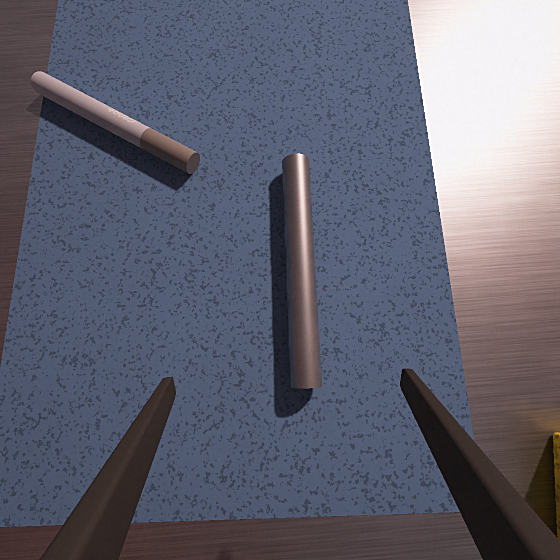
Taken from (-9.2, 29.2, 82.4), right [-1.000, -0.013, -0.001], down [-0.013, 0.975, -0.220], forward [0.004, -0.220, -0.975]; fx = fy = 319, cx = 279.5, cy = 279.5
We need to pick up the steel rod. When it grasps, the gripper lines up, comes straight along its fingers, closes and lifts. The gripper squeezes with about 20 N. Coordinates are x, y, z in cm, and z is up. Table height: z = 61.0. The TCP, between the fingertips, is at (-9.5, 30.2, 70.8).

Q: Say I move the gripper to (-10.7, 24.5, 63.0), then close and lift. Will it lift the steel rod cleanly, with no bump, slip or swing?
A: No

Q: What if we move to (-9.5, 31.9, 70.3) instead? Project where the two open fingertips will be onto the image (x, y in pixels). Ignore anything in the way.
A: (175, 433) and (398, 425)

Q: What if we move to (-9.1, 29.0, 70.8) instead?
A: (167, 349) and (387, 341)

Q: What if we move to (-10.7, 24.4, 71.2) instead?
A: (216, 224) and (426, 217)

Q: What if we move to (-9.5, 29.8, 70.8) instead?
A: (175, 373) and (399, 365)
